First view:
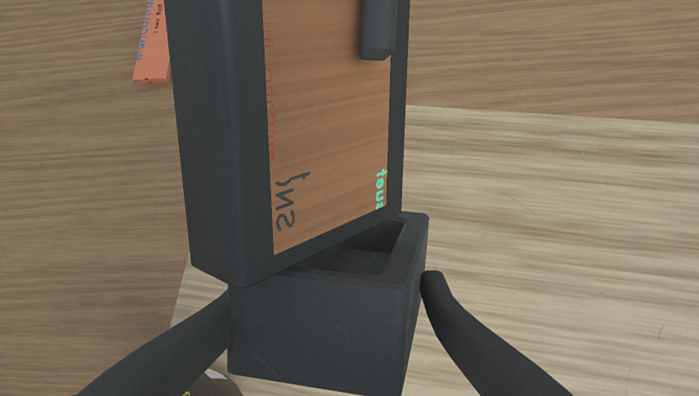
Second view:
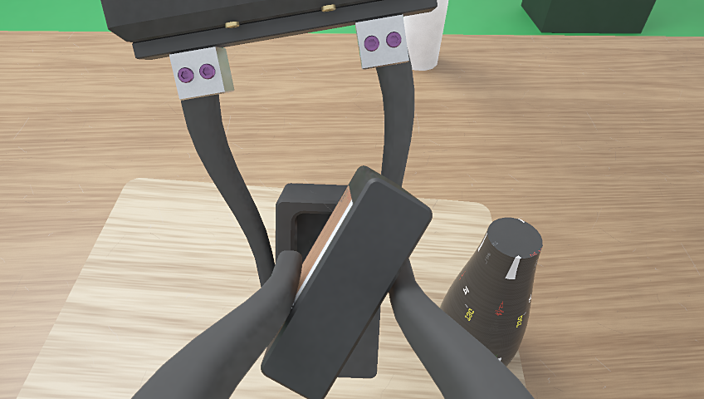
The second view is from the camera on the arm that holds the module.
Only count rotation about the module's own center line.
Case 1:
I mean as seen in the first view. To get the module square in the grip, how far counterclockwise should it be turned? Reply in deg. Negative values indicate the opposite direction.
+28.1

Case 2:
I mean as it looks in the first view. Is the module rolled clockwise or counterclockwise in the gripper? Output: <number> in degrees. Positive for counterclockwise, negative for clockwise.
-28.1

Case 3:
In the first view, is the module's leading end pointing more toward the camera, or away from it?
away
